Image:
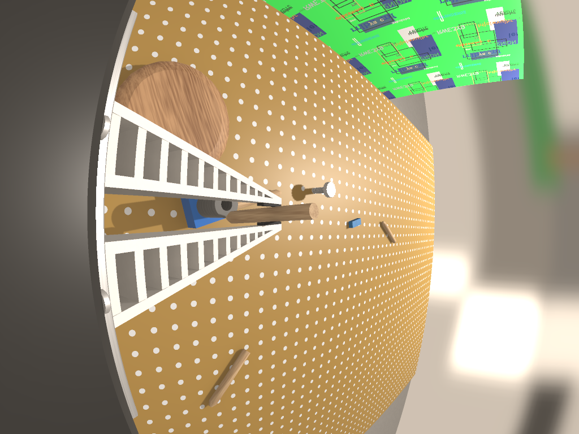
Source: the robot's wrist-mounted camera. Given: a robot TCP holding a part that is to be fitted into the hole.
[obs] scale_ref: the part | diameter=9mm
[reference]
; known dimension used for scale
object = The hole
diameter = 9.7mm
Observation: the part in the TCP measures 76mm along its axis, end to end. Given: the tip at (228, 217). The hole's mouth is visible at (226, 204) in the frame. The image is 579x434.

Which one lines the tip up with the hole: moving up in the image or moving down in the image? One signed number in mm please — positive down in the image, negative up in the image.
-9.9
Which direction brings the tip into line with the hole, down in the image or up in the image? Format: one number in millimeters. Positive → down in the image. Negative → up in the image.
-9.9
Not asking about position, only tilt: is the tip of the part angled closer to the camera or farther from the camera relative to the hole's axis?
closer
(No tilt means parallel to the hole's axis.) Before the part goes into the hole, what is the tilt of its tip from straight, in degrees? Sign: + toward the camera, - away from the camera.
+5°
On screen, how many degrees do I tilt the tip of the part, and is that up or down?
3°, up
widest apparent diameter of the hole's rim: 13 px
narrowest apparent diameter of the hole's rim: 11 px
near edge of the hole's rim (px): (221, 204)
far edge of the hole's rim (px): (232, 204)
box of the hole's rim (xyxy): [221, 197, 232, 210]
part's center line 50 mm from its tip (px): (278, 213)
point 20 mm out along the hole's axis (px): (242, 203)
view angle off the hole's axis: 32 deg
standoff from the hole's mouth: 1.9 mm
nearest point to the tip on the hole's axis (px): (228, 204)
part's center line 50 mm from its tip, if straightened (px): (273, 218)
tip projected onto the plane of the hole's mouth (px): (226, 217)
